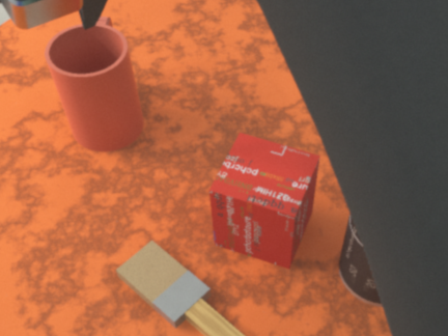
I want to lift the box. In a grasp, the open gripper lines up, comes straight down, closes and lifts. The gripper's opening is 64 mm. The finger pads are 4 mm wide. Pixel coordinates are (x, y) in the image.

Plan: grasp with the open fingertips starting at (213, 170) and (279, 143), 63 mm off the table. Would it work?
No
